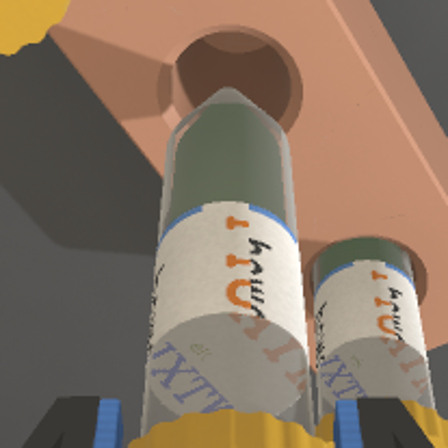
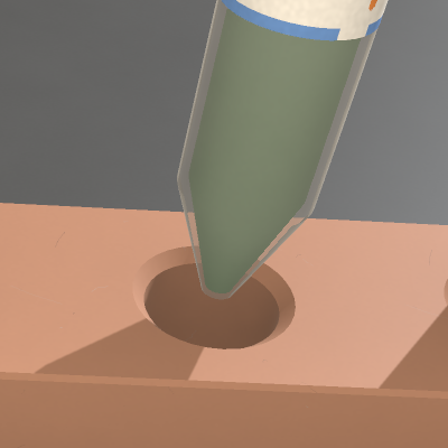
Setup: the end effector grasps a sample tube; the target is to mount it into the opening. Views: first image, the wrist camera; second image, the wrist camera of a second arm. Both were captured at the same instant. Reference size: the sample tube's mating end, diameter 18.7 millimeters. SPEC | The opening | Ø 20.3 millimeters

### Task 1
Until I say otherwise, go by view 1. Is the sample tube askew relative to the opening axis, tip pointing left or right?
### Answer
left
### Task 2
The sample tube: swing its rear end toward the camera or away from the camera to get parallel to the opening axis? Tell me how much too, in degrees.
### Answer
toward, 2°
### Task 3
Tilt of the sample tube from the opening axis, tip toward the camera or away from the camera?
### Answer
toward
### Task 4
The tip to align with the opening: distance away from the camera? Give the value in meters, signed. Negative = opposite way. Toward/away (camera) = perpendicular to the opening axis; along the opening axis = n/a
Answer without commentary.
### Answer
0.000
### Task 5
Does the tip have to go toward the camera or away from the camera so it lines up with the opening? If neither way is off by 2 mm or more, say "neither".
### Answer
neither
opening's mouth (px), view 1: (229, 94)
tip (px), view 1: (228, 100)
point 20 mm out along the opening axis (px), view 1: (224, 157)
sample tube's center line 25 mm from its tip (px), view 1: (228, 188)
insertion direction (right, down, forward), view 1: [0.05, -0.62, 0.78]
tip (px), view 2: (217, 289)
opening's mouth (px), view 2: (213, 294)
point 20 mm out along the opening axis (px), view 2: (240, 175)
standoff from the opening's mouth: 0.001 m
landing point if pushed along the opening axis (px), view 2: (215, 296)
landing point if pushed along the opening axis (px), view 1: (228, 96)
